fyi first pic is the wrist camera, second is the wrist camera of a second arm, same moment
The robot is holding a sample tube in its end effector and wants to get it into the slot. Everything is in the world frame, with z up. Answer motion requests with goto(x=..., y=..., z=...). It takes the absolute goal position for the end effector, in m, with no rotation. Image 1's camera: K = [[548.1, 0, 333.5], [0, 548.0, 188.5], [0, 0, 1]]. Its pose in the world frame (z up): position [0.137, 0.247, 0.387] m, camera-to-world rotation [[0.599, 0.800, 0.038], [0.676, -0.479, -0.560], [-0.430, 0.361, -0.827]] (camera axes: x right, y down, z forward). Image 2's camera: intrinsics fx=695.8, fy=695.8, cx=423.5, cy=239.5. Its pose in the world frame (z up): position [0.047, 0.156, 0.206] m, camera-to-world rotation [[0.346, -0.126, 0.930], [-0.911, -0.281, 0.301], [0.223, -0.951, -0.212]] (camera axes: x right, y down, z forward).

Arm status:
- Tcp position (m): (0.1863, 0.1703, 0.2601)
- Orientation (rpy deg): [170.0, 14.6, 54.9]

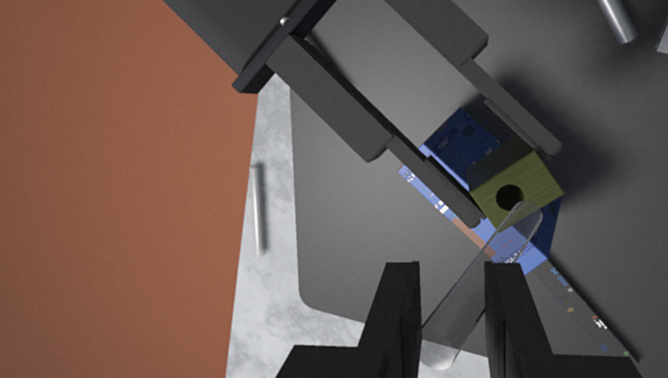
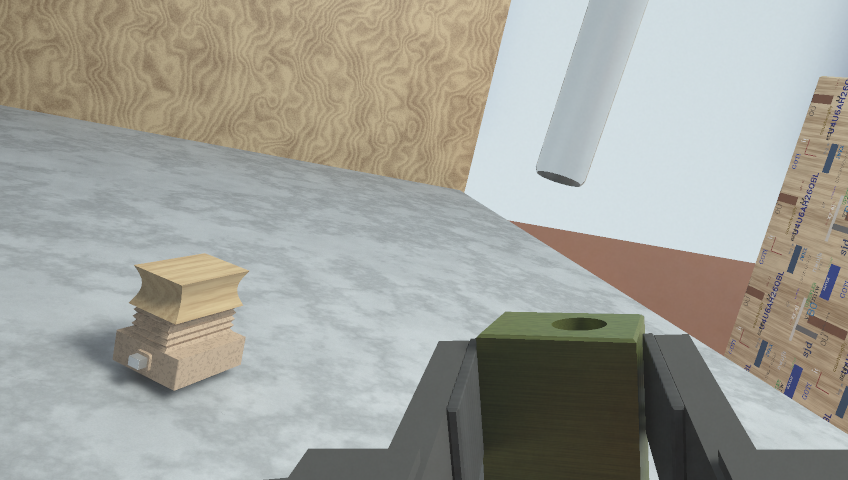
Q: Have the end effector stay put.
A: goto(x=0.1863, y=0.1703, z=0.2601)
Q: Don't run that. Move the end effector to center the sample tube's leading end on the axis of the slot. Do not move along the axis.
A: goto(x=0.1850, y=0.1673, z=0.2610)
